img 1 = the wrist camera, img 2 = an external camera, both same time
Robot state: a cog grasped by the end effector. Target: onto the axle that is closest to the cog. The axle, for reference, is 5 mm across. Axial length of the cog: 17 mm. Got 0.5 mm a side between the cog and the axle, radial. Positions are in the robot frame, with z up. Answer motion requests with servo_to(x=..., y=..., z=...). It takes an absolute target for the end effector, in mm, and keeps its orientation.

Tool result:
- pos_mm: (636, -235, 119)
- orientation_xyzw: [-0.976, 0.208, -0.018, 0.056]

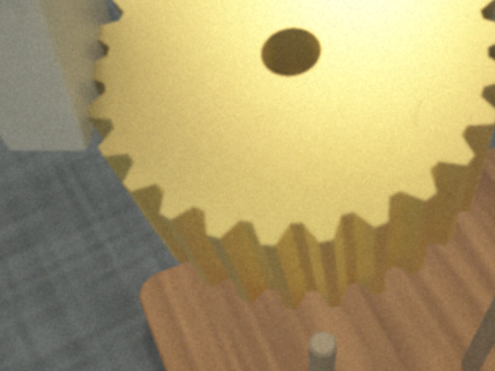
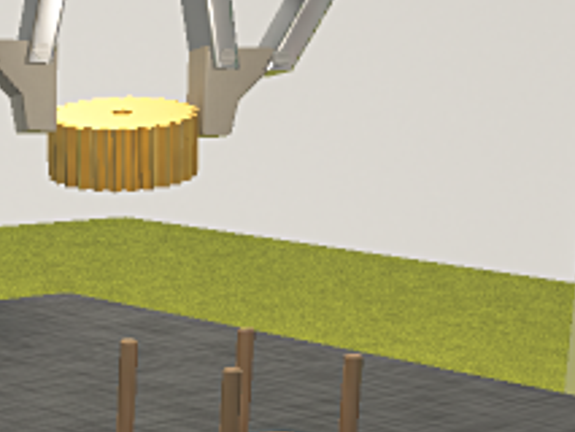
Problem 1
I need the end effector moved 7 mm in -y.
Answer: servo_to(x=636, y=-242, z=119)

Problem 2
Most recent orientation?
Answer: [-0.976, 0.208, -0.018, 0.056]
